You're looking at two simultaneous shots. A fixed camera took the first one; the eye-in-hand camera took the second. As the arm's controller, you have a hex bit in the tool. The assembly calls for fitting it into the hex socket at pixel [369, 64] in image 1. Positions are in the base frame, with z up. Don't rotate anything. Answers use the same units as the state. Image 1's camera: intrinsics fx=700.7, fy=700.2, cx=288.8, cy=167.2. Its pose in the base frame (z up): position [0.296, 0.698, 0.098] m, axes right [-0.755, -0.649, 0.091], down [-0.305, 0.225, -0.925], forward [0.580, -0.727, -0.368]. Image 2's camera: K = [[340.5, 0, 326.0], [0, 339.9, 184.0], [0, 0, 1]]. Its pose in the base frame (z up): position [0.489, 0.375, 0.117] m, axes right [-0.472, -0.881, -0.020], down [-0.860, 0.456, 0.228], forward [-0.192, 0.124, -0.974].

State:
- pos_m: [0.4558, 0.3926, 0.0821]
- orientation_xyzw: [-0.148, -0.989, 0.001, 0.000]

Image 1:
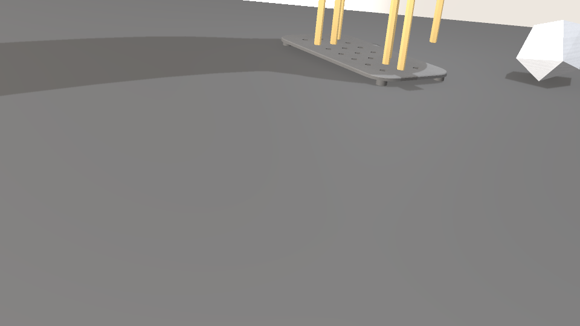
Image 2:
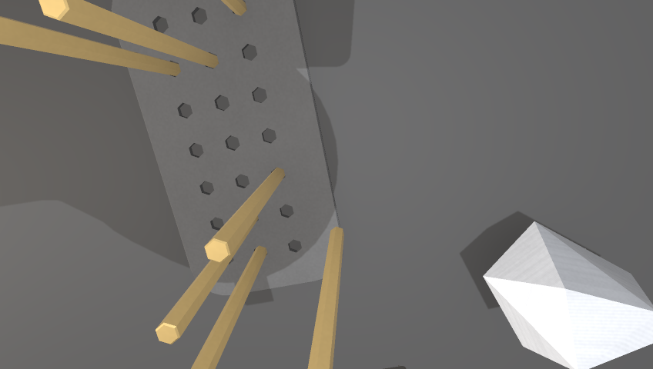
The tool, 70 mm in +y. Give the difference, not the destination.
[0.0000, 0.0700, 0.0000]
